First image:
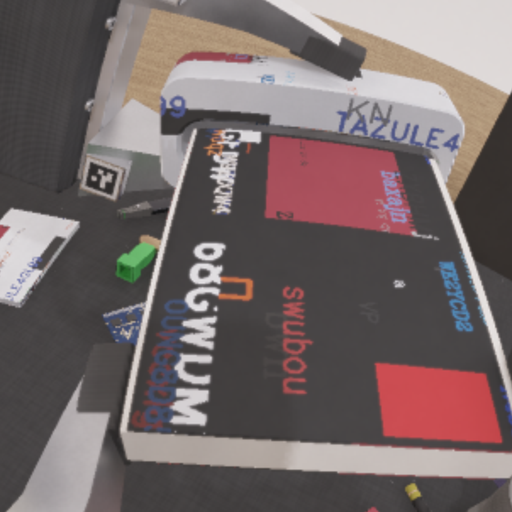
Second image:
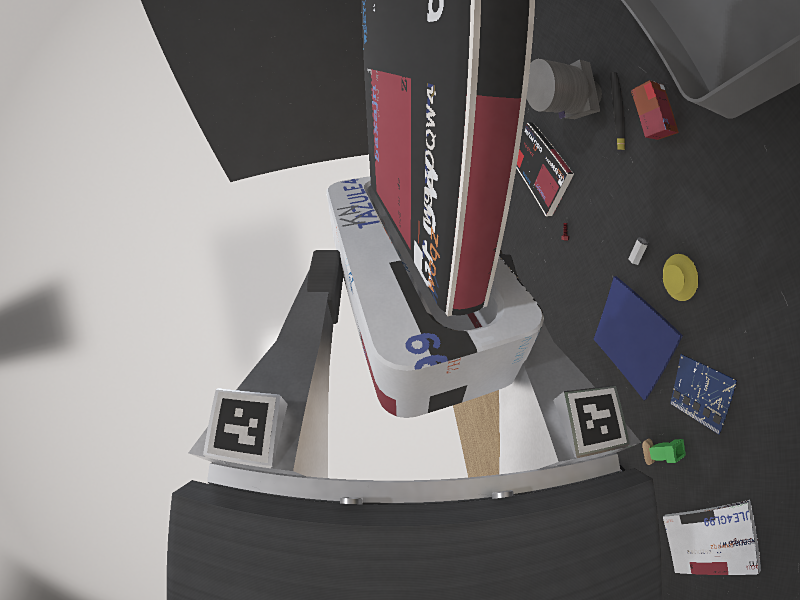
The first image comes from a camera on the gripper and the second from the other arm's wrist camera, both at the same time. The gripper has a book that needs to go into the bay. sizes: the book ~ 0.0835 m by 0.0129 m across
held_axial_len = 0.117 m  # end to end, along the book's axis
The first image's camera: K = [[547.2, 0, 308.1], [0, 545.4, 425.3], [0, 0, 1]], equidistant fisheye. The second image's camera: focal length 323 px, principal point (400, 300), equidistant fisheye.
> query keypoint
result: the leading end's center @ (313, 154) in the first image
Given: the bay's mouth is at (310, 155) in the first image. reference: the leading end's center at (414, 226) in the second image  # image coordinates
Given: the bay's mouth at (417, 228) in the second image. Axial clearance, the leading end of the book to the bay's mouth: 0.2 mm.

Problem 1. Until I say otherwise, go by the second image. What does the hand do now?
It's lined up and straight, so slide it straight in.
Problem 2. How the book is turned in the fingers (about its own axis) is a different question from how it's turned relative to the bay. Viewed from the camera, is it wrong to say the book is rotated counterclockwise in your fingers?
Yes
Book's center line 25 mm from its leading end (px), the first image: (316, 192)
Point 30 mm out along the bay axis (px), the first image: (313, 203)
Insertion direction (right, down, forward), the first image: [-0.02, -0.84, 0.53]
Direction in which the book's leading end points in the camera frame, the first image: [-0.03, -0.84, 0.53]
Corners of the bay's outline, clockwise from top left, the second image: (363, 181), (403, 176), (509, 314), (443, 332)
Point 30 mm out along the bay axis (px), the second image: (419, 141)
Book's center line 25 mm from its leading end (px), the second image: (415, 155)
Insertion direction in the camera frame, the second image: [0.01, 0.71, 0.71]
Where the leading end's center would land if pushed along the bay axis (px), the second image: (414, 227)
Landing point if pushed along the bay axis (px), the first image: (313, 153)
